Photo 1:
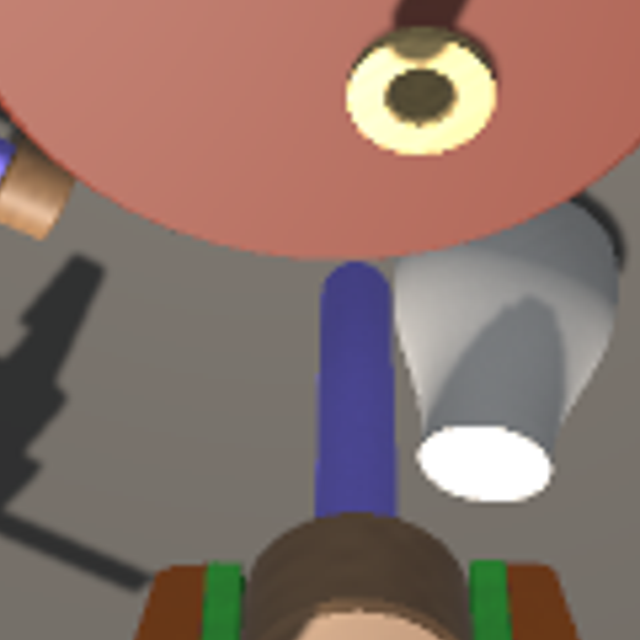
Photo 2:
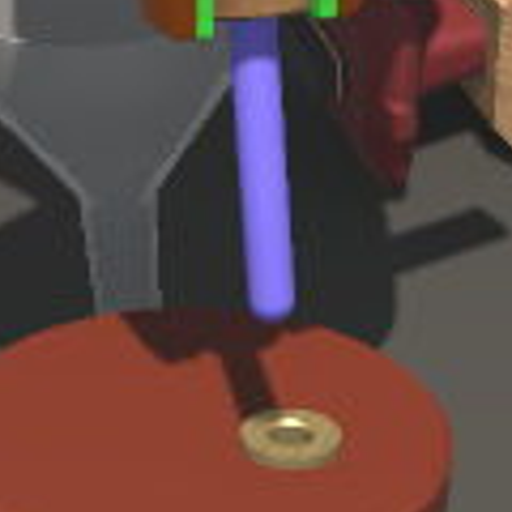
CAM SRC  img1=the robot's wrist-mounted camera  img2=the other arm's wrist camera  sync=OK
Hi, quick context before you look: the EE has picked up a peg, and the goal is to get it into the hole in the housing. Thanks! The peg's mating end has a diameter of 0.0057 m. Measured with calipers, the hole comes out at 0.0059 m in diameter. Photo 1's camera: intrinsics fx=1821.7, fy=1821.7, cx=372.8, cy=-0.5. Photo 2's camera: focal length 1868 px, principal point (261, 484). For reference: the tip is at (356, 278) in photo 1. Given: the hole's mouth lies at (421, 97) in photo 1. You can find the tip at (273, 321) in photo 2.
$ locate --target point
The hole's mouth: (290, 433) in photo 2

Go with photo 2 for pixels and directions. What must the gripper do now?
Swing the peg's rear end 6.5° right and 9.7° closer to the camera, pivoting on its tip. Move the peg 3.0 mm right and 6.2 mm farther from the camera. Then push it straight in.
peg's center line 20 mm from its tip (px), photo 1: (356, 427)
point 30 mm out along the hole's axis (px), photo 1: (433, 340)
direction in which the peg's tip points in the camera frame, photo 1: [-0.01, -0.41, 0.91]
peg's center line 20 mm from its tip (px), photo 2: (261, 161)
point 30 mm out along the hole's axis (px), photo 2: (302, 223)
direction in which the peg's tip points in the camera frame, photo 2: [0.07, 0.93, 0.37]
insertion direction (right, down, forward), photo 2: [-0.04, 0.85, 0.52]
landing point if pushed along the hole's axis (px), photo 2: (266, 456)
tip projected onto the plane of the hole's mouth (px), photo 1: (355, 127)
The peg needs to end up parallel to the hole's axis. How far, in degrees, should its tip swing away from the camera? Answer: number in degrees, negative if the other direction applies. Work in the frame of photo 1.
-11.7
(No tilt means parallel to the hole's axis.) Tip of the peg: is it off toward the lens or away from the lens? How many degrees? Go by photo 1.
Away from the lens, 11.7°
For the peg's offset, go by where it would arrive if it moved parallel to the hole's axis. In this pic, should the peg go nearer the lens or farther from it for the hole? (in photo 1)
Nearer
